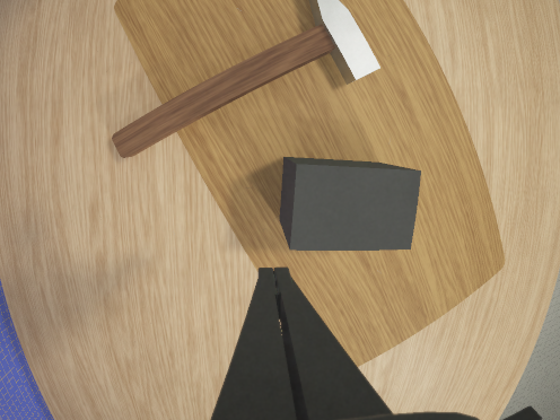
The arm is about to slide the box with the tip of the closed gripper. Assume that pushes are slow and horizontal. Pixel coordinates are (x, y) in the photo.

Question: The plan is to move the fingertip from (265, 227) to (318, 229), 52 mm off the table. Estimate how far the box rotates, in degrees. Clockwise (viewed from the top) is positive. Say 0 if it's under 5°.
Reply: -16
